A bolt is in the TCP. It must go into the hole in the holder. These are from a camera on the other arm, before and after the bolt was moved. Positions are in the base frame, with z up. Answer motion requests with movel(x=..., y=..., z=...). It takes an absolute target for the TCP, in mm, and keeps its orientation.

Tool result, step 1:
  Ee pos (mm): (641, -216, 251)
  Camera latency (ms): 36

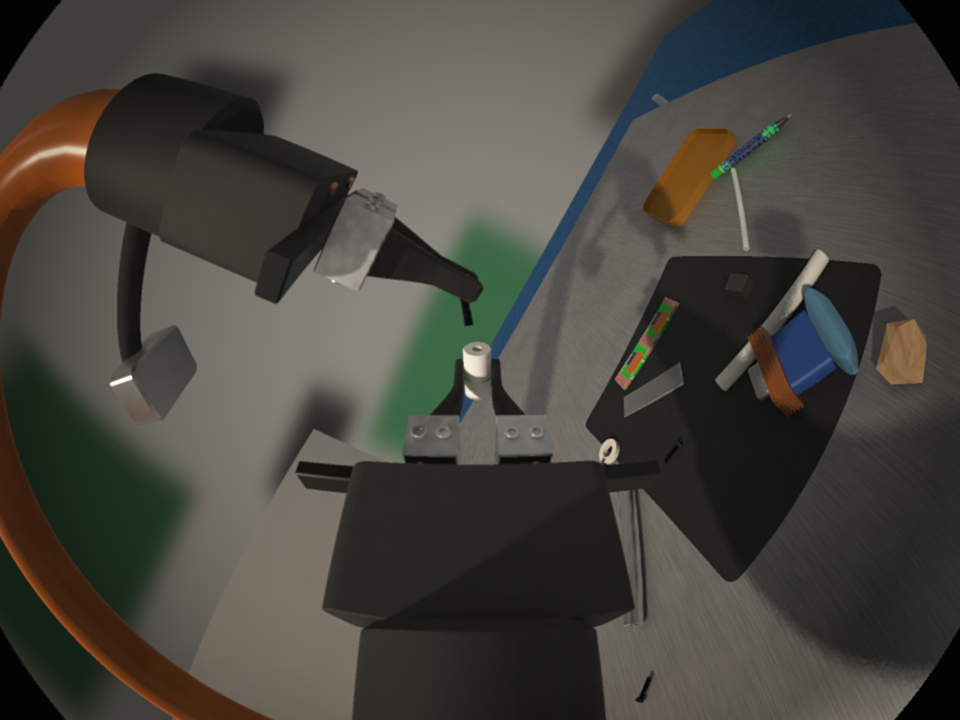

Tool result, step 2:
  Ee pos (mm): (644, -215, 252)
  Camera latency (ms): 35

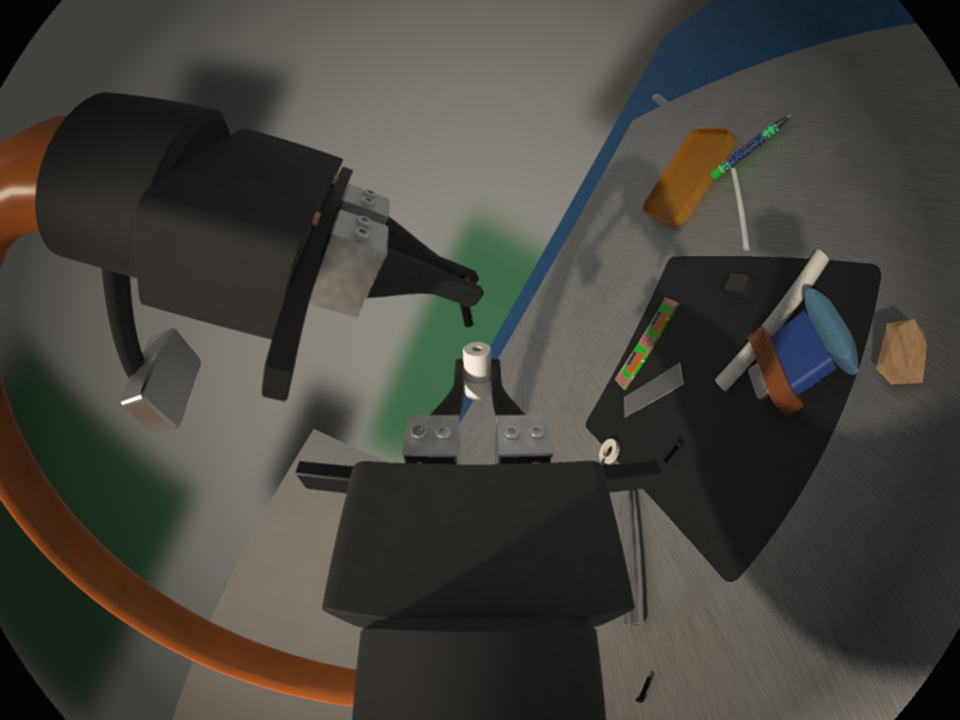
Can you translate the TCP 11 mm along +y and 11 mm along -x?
movel(x=633, y=-204, z=252)

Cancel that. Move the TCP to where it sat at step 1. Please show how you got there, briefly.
Now at (644, -215, 252)
Move by (-3, -1, -1)
x: 644 - 3 = 641
y: -215 - 1 = -216
z: 252 - 1 = 251
Answer: movel(x=641, y=-216, z=251)
